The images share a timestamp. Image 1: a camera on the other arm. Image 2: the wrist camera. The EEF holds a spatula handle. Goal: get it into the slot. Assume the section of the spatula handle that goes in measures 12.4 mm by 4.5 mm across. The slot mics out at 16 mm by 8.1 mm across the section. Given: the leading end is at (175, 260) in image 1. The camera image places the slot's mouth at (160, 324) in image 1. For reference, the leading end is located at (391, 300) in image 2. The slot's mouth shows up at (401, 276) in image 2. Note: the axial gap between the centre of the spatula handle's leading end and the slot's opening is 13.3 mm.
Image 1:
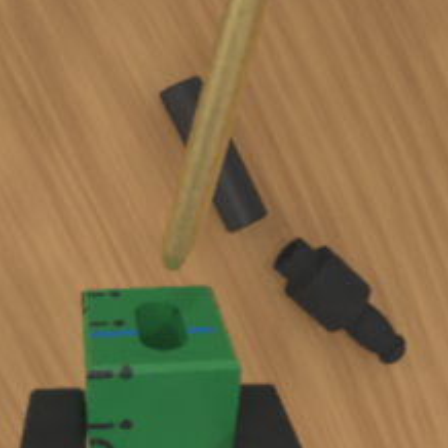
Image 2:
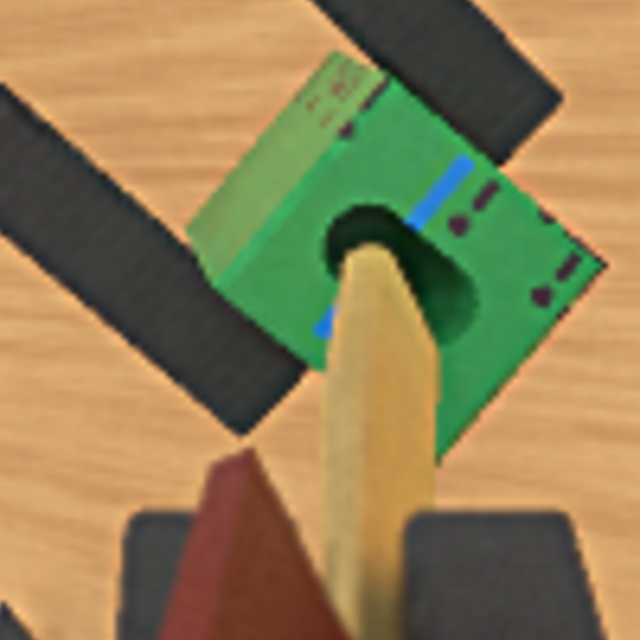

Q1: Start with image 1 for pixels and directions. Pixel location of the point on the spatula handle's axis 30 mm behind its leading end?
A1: (226, 80)
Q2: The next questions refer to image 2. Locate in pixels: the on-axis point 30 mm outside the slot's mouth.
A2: (464, 341)
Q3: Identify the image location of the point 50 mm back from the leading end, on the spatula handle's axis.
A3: (370, 527)
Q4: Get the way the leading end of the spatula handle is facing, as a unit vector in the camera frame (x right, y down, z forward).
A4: [0.10, -0.41, 0.91]
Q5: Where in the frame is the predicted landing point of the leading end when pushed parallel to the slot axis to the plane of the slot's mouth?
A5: (367, 274)
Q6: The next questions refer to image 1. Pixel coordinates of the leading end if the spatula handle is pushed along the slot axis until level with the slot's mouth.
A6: (172, 331)
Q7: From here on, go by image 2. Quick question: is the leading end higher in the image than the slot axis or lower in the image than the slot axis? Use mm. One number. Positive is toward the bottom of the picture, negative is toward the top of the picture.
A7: -0.2
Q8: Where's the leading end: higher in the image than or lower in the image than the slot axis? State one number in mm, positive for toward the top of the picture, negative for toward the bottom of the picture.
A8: 0.2
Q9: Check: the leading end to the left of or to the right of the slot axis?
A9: left
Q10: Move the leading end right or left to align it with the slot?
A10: right
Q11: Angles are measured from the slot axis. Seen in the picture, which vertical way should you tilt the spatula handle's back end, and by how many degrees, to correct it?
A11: Up, 7°
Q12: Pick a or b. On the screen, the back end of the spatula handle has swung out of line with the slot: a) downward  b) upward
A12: a
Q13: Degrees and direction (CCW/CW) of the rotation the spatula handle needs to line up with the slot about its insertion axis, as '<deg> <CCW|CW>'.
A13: 24 CCW
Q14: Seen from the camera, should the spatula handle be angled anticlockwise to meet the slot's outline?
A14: Yes
